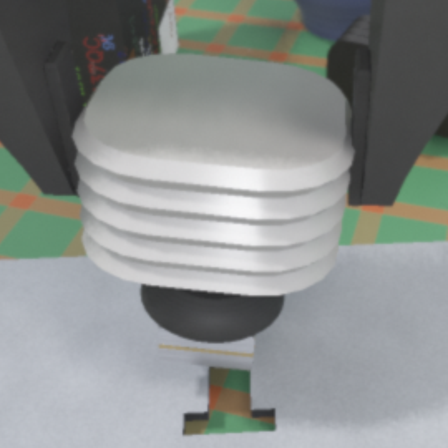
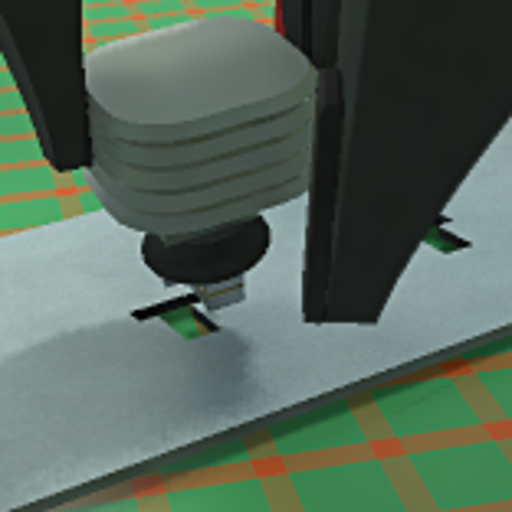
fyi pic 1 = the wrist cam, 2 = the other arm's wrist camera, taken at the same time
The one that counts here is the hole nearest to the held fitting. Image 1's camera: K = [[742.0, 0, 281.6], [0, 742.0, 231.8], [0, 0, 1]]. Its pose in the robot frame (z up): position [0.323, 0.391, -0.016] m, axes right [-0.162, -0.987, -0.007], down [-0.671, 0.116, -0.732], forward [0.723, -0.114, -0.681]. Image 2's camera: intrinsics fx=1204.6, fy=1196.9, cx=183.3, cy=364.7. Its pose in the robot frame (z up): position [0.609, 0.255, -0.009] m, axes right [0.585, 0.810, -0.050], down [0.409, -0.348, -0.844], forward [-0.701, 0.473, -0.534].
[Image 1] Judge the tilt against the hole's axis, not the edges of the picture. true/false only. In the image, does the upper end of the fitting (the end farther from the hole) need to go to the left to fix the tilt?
true

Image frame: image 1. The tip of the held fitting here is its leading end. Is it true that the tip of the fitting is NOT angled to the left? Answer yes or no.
no

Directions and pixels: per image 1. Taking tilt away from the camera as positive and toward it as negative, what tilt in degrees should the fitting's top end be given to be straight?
-6°

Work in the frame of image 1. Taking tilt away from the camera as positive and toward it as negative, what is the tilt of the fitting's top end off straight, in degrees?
+6°

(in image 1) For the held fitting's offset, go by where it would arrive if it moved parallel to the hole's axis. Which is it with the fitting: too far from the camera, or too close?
Too far from the camera, 7.4 mm.

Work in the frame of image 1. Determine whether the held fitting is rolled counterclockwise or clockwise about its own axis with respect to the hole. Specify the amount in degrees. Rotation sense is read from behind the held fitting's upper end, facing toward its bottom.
6° clockwise

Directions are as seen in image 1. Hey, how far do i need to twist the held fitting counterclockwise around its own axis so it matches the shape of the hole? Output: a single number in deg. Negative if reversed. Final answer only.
+6

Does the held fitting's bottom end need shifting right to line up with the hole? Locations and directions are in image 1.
Yes

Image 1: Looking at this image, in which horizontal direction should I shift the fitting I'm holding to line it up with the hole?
To the right.
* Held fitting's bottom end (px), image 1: [211, 335]
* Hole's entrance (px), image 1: [229, 394]
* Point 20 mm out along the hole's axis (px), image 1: [223, 332]
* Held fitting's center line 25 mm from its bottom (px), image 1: [215, 237]
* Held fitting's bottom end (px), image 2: [210, 285]
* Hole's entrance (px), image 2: [183, 317]
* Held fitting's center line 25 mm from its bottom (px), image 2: [201, 188]
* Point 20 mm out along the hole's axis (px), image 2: [179, 238]
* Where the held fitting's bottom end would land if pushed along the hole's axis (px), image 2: [211, 327]
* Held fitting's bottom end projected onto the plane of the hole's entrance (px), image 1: [214, 366]

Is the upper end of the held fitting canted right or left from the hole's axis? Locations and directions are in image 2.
Left

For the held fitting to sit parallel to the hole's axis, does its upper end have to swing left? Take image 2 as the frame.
No
